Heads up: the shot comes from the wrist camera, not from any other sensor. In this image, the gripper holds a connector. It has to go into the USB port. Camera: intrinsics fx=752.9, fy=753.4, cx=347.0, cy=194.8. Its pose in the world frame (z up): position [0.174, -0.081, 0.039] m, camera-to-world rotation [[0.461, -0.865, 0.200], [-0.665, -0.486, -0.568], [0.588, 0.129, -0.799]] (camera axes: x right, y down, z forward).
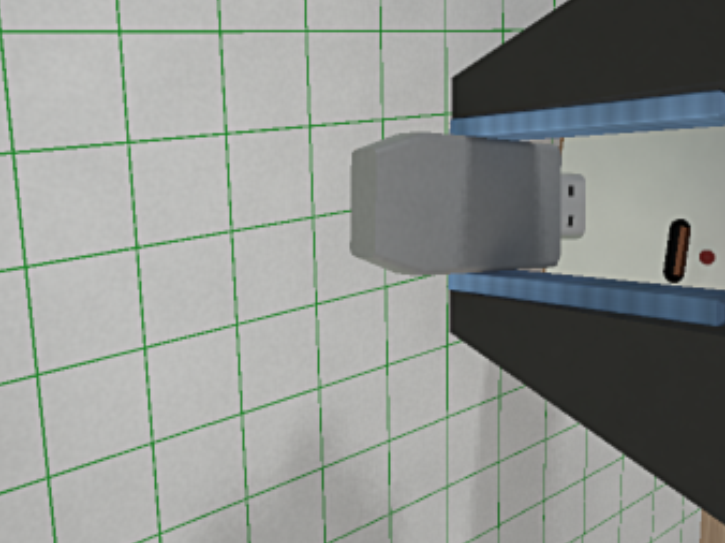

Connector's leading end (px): (578, 206)
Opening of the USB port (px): (676, 251)
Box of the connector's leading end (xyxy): [569, 173, 586, 238]
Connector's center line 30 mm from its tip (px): (403, 203)
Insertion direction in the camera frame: [0.80, 0.05, 0.60]
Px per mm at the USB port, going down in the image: 7.3
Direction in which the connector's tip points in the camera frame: [0.79, 0.02, 0.62]
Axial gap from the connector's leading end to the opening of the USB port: 17 mm
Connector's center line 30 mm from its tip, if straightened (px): (399, 194)
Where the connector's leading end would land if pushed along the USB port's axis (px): (652, 211)

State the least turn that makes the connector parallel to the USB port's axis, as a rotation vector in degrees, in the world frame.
[-1, -1, -2]

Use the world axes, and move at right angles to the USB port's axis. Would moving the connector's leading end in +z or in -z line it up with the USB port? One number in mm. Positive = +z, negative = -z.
4

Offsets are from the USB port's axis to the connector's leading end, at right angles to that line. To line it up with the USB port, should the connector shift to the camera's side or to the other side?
the camera's side

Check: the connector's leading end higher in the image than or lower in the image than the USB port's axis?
Higher

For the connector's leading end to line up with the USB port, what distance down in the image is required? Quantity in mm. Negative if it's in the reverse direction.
5

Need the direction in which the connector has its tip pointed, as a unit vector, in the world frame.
[0.47, -0.88, -0.03]

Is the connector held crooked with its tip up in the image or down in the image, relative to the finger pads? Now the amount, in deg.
0 deg

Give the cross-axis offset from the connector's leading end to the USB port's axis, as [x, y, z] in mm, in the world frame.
[-4.4, -2.2, 4.4]

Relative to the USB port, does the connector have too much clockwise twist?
No.
